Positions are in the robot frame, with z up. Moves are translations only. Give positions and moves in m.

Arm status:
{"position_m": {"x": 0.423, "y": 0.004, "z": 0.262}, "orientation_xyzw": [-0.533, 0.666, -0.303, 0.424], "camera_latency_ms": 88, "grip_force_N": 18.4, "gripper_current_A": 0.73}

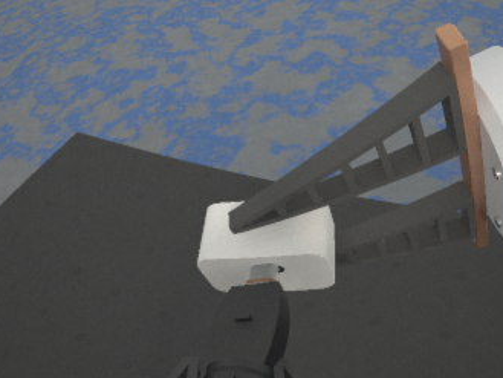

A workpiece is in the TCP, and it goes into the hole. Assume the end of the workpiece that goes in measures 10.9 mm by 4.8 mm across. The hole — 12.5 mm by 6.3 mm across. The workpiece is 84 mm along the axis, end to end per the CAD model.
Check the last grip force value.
18.4 N
